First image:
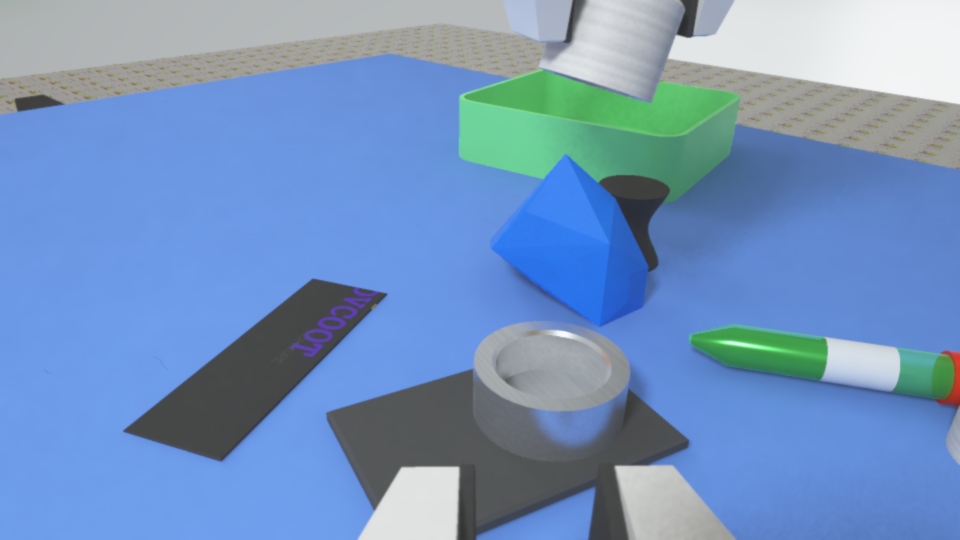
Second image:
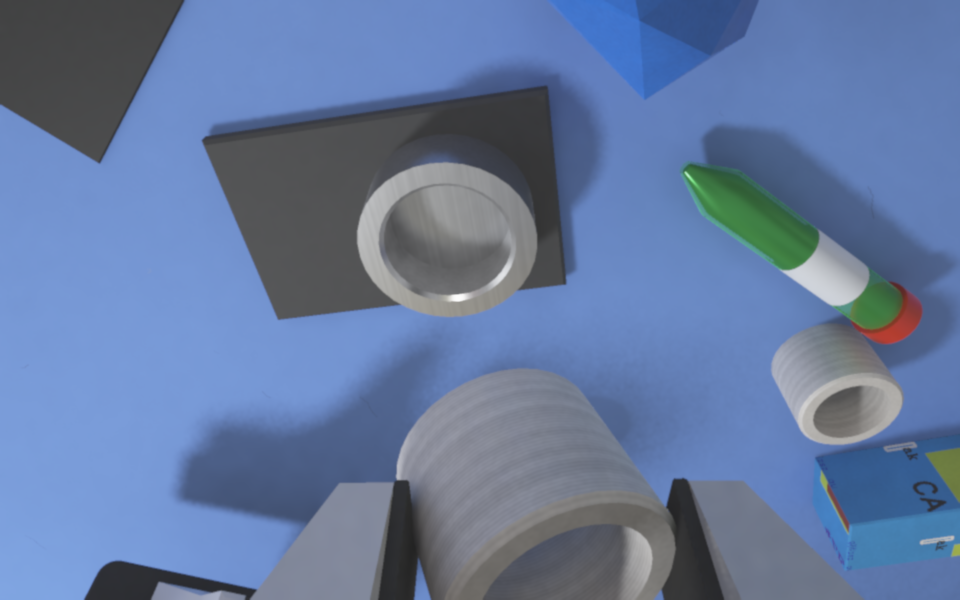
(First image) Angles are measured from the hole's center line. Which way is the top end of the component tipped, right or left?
It's tipped right.
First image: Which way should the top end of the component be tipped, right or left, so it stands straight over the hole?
It should be tipped left.
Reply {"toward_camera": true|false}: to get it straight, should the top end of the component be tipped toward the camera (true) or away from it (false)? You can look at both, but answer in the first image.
{"toward_camera": true}
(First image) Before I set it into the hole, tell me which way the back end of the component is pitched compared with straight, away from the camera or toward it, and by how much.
Away from the camera by 14°
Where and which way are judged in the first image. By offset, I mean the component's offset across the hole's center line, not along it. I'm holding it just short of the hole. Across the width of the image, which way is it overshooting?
To the right.
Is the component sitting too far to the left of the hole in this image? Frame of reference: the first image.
No
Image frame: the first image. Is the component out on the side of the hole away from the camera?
Yes
